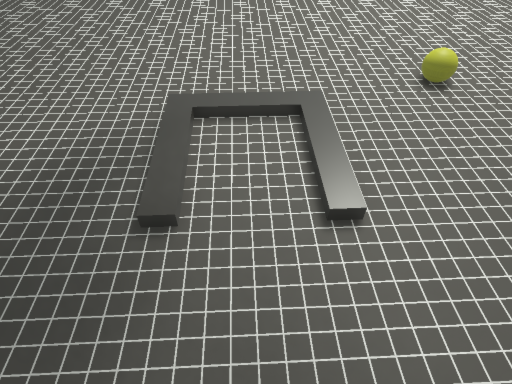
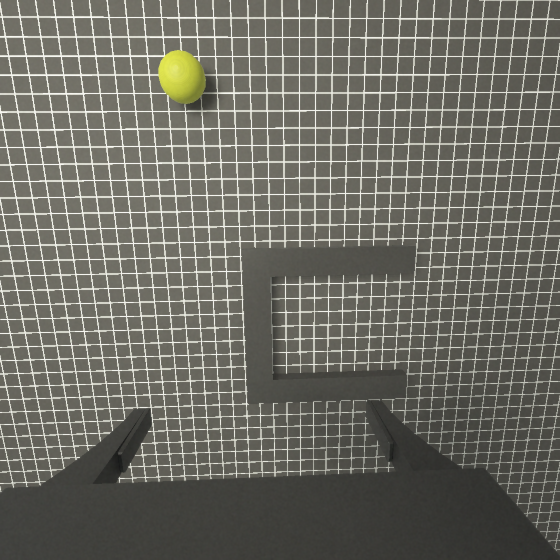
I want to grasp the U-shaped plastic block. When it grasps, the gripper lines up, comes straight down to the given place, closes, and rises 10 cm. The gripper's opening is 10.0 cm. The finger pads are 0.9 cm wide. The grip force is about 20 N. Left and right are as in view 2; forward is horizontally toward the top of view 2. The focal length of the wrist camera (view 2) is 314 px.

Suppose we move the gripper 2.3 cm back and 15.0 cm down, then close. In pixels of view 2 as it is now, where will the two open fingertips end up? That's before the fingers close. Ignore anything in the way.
(211, 338) and (316, 335)

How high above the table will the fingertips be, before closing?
0.6 cm

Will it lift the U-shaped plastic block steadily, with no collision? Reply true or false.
true

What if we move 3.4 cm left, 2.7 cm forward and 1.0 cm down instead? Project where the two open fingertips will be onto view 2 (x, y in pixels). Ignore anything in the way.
(82, 352) and (293, 346)

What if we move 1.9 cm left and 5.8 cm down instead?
(154, 360) and (309, 355)
